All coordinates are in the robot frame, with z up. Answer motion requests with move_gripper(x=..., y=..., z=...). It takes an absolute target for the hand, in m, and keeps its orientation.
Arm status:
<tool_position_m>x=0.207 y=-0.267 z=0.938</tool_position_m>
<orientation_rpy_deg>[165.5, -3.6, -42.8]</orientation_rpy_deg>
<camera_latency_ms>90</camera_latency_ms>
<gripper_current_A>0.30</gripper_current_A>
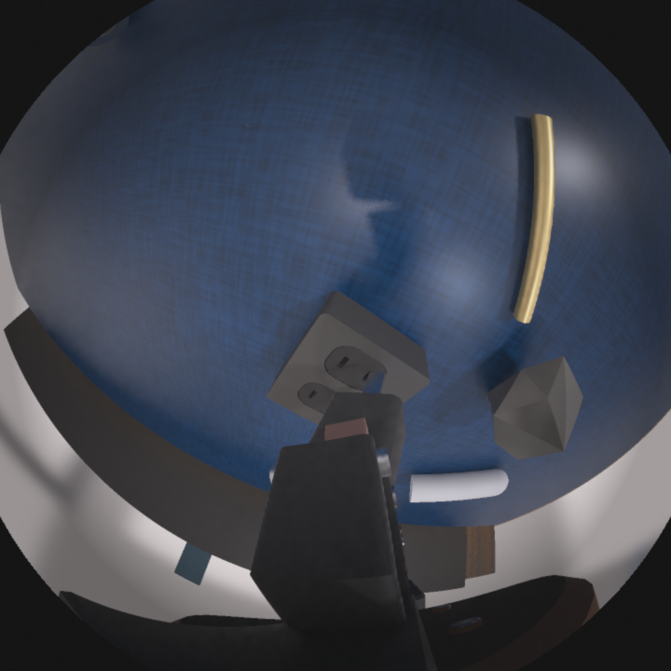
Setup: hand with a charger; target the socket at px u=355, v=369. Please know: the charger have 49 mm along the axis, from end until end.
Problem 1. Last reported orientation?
[165.5, -3.6, -42.8]
